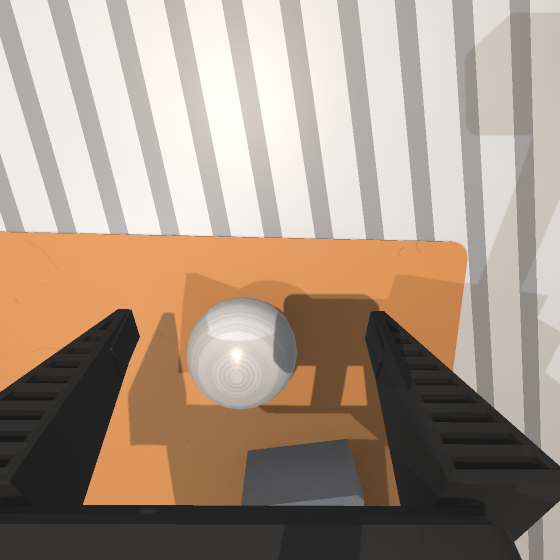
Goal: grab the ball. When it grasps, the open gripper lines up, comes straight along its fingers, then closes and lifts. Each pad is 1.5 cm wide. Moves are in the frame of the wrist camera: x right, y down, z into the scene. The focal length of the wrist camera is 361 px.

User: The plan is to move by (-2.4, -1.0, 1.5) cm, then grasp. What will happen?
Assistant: It slips out as the fingers close.

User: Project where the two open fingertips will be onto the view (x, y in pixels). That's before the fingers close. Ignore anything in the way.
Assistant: (95, 296) and (306, 298)
